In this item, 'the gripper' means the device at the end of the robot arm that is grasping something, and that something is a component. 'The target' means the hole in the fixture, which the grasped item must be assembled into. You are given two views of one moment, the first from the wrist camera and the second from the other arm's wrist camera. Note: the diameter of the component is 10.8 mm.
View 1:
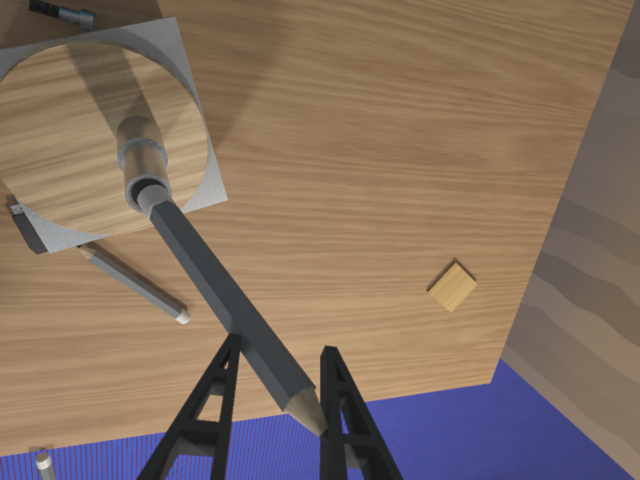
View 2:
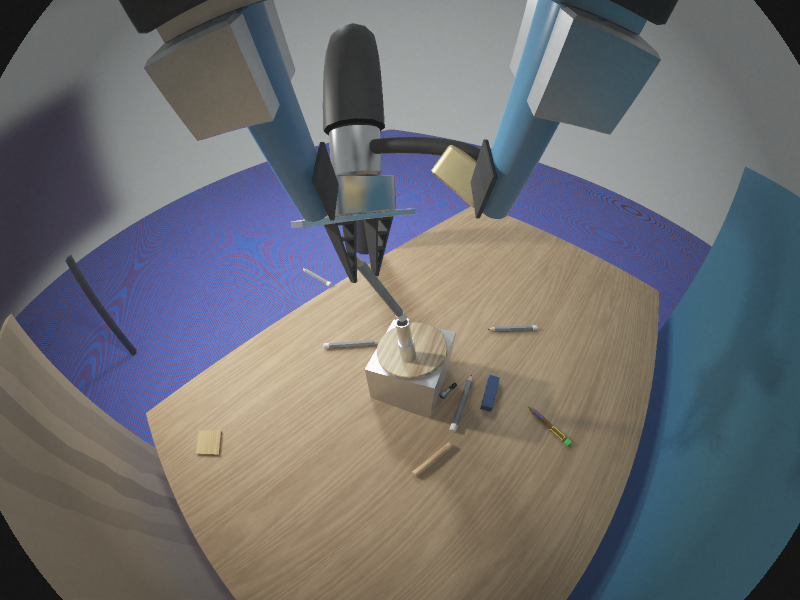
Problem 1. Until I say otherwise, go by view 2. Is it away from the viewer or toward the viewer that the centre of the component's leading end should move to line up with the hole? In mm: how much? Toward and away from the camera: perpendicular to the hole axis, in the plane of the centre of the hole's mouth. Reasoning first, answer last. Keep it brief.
View 2: leading end at x=403, y=318, hole at x=402, y=322
View 1: leading end at x=151, y=195, hole at x=148, y=194
Let g be the gap along the axis, d the offset away from view 2's camera, and s the offset to the right in view 2
s ≈ 2.2 mm
In view 2 it looks 4.1 mm out along the axis: 0.71 g + 0.7 d = 4.1
In view 1 it looks 0.7 mm across the axis (right is positive): -0.76 d - 0.65 s = 0.7
Solving: g = 8.5 mm, d = -2.8 mm
Answer: 2.8 mm away
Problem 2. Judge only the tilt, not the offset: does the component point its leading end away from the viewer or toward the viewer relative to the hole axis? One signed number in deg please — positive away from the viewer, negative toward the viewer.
5
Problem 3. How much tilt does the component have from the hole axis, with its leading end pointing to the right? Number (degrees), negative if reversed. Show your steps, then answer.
Leading end at x=403, y=318
50 mm back along its center line: x=382, y=292
If it were straight, that would be at x=397, y=284
The difference has a component of 15.9 px to the left
At about 0.94 px/mm, that's 15.9 / 0.94 = 16.9 mm
Its rear end leans asin(16.9 / 50) = 20° that way, so its leading end points to the right
Answer: 20
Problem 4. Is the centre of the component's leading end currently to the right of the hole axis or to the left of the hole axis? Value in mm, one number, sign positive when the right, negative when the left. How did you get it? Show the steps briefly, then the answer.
Leading end at x=403, y=318, hole at x=402, y=322
Gap along the axis ≈ 8.5 mm
Pushed straight in, it lands at x=404, y=323
Its miss has a component of 1.9 px to the right
Scale that way ≈ 0.83 px/mm
Offset = 1.9 / 0.83 = 2.3 mm
Answer: 2.3
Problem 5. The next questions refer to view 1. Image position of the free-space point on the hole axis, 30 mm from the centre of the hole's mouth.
x=155, y=233
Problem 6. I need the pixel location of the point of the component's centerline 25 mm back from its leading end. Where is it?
x=180, y=236
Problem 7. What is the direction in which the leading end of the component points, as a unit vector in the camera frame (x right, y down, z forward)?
[-0.60, -0.60, 0.52]
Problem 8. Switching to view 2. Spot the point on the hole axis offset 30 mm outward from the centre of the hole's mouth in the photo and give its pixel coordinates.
x=398, y=303
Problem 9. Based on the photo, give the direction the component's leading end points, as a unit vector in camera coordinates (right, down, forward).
[0.44, 0.60, 0.67]
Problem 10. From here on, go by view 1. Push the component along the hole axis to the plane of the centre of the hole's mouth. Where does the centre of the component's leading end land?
x=149, y=185
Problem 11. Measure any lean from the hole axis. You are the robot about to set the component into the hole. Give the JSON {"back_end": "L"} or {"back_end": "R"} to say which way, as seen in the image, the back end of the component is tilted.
{"back_end": "R"}
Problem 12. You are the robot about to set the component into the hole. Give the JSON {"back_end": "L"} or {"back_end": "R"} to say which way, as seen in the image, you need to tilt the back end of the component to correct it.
{"back_end": "L"}
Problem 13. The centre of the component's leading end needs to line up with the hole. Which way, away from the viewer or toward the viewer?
away
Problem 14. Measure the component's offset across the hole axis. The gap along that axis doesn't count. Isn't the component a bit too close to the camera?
Yes
